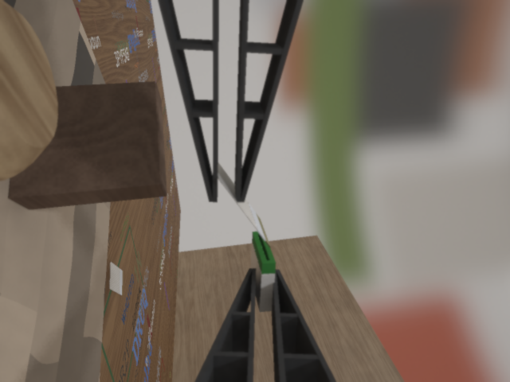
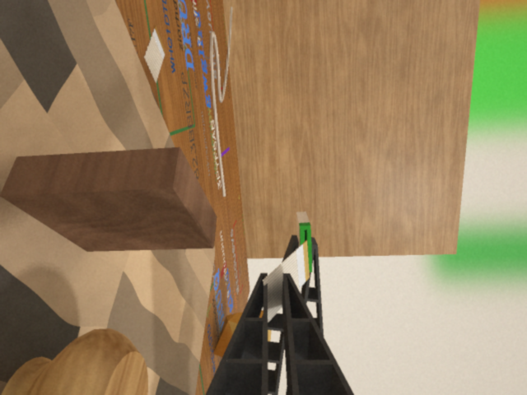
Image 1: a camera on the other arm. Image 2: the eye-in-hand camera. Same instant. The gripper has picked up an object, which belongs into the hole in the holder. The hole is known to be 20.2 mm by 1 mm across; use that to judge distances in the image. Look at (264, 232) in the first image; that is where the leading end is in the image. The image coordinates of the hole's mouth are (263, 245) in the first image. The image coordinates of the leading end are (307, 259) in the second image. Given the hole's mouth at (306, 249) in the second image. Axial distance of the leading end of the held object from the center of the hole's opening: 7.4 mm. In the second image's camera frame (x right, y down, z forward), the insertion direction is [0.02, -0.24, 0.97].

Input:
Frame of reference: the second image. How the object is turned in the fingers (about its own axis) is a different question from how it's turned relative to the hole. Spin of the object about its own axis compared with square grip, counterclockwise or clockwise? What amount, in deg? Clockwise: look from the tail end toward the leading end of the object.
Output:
Counterclockwise, 8 degrees
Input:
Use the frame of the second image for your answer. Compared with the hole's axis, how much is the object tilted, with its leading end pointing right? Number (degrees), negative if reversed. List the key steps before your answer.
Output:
Leading end at (307, 259)
30 mm back along its center line: (273, 293)
If it were straight, that would be at (316, 291)
The difference has a component of 42.9 px left
At about 2.54 px/mm, that's 42.9 / 2.54 = 16.9 mm
Its tail end leans asin(16.9 / 30) = 34° that way, so its leading end points right
So: 34
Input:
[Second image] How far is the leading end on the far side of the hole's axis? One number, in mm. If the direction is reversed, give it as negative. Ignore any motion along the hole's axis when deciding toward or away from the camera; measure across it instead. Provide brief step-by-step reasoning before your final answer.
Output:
The second image: leading end at (307, 259), hole at (306, 249)
The first image: leading end at (264, 232), hole at (263, 245)
Let g be the gap along the axis, d the offset away from the second image's camera, and s the offset to the right in the second image
s ≈ -0.4 mm
In the second image it looks 4.5 mm out along the axis: 0.39 g + 0.92 d = 4.5
In the first image it looks 5.4 mm out along the axis: 0.85 g - 0.49 d + 0.22 s = 5.4
Solving: g = 7.5 mm, d = 1.7 mm
So: 1.7
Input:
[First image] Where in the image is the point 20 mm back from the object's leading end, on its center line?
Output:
(239, 197)
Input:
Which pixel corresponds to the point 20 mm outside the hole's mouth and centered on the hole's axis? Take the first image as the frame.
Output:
(265, 202)
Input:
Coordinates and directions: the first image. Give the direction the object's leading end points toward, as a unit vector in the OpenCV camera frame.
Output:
[0.49, 0.70, 0.51]
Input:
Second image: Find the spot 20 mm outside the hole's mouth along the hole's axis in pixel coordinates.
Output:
(310, 267)
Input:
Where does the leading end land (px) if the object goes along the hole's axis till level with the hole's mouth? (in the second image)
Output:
(306, 252)
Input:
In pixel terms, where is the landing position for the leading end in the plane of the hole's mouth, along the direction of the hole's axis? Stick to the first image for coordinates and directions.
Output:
(263, 248)
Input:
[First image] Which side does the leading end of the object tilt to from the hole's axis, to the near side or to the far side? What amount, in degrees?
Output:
Far side, 15 degrees
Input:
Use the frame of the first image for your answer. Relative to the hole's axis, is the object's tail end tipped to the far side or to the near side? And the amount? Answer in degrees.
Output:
Near side, 15 degrees
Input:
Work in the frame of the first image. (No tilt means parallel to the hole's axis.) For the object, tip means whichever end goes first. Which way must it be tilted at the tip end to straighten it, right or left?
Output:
left
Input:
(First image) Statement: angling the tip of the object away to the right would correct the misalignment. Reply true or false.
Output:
false
